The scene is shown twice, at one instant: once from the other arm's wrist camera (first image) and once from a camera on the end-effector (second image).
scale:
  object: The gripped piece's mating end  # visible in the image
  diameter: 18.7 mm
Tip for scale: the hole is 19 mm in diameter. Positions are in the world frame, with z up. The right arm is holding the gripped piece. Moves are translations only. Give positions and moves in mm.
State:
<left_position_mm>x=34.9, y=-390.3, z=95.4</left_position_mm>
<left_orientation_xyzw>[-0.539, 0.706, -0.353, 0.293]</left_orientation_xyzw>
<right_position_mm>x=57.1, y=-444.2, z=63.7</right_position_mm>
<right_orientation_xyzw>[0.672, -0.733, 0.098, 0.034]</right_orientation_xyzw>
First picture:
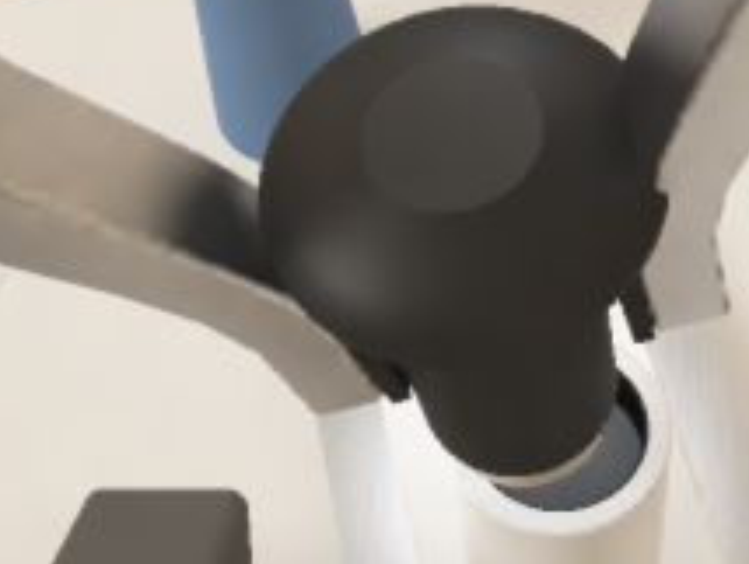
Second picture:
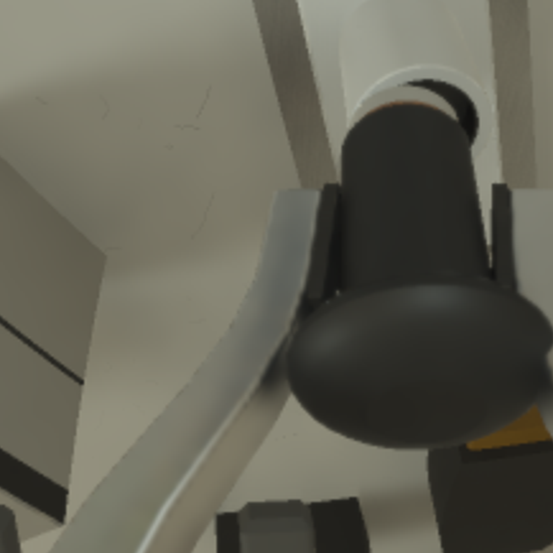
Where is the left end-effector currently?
x=34.9, y=-390.3, z=95.4
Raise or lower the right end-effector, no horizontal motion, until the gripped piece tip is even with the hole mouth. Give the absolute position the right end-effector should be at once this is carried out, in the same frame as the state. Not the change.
x=57.1, y=-444.2, z=61.8
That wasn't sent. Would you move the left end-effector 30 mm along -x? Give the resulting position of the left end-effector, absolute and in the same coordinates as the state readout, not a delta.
x=4.9, y=-390.3, z=95.4
